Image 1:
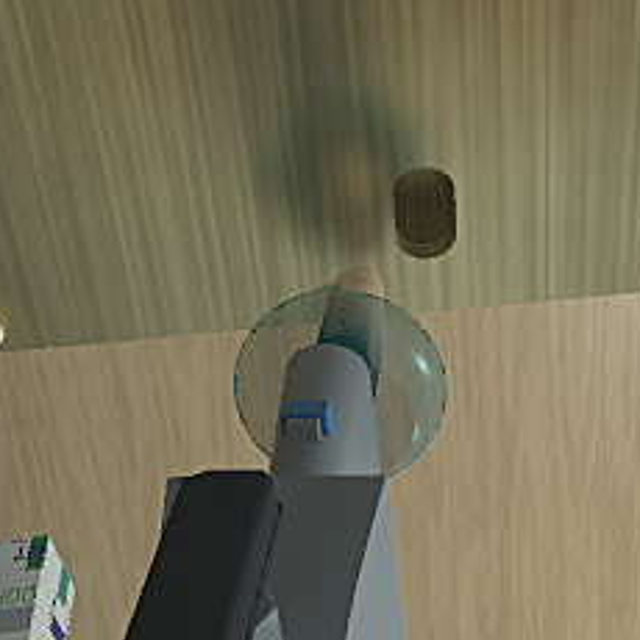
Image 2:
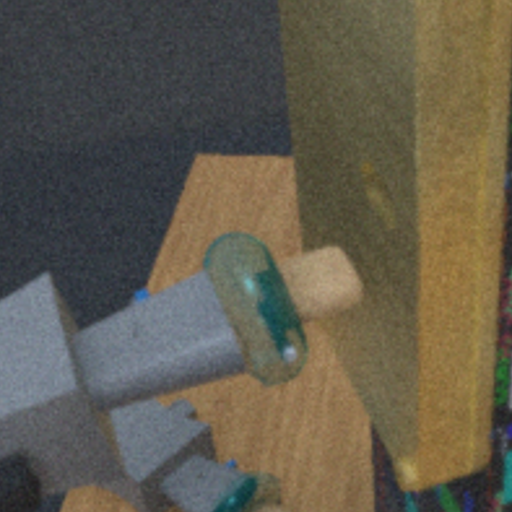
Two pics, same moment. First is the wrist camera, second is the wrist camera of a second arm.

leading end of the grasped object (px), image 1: [362, 301]
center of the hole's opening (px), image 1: [425, 214]
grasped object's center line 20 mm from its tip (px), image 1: [336, 409]
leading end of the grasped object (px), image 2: [350, 271]
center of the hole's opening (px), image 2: [377, 194]
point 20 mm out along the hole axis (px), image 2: [262, 220]
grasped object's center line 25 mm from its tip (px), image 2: [205, 327]
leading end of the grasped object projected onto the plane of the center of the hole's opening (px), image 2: [395, 260]
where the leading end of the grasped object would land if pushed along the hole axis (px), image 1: [361, 263]
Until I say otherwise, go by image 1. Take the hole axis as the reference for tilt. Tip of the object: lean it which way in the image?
Left
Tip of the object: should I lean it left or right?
Left.
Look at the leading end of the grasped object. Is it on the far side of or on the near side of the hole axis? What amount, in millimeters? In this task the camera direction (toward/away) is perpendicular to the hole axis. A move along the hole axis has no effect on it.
8 mm to the far side
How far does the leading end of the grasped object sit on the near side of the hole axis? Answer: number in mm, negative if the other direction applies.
-8
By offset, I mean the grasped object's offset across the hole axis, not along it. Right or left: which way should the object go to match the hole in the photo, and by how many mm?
Right, 9 mm
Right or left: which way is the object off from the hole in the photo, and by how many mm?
Left, 9 mm
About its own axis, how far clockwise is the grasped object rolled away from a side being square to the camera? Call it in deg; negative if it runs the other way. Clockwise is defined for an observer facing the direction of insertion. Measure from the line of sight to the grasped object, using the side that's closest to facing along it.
-15
